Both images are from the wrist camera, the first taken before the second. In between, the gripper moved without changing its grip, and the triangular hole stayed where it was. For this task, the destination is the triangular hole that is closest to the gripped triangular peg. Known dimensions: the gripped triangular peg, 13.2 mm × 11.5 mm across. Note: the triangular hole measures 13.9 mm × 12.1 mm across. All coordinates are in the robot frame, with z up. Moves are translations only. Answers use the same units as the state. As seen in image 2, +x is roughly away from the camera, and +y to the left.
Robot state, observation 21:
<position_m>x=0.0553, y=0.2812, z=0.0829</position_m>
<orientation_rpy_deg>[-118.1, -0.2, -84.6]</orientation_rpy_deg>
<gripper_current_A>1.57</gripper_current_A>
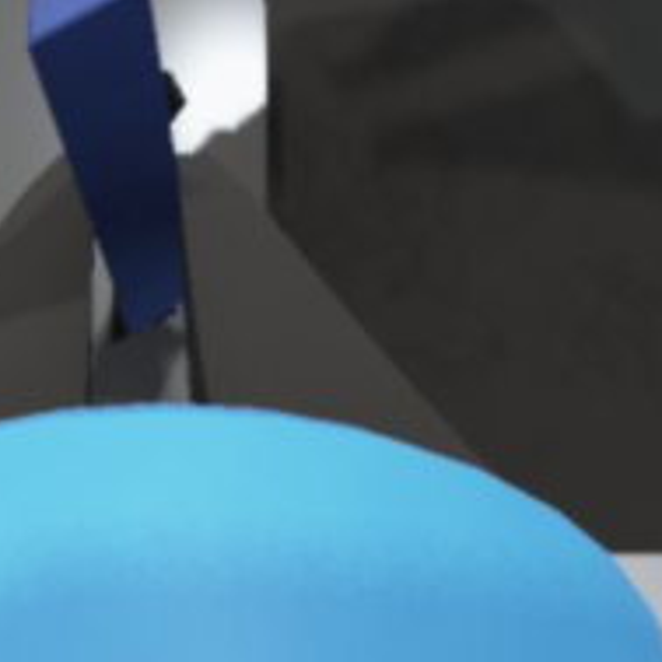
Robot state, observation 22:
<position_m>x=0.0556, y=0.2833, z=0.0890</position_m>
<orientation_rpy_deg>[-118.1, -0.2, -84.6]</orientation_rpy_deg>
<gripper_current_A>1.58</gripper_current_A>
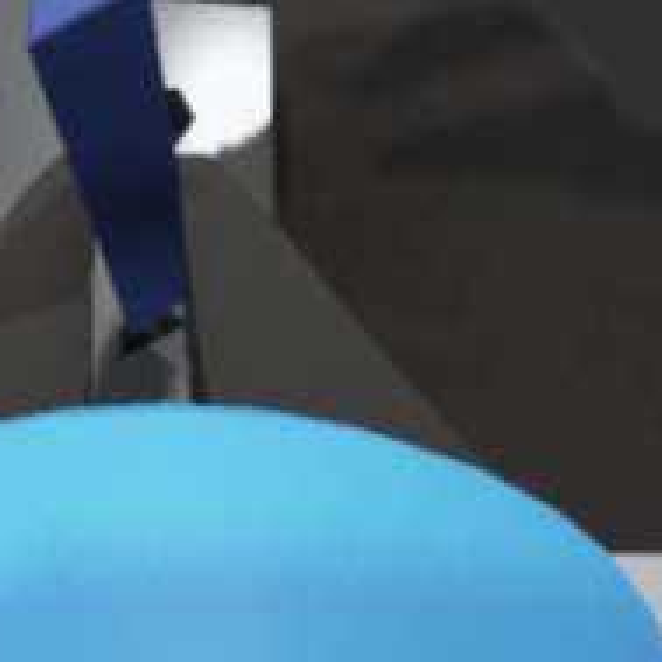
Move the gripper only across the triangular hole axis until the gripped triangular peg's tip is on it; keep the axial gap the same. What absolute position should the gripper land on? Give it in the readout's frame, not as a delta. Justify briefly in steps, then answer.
Now at x=0.0556, y=0.2833, z=0.0890
Move by x=-0.0004, y=0.0009, z=0.0000
x: 0.0556 - 0.0004 = 0.0552
y: 0.2833 + 0.0009 = 0.2842
z: 0.0890 + 0.0000 = 0.0890
Answer: x=0.0552, y=0.2842, z=0.0890
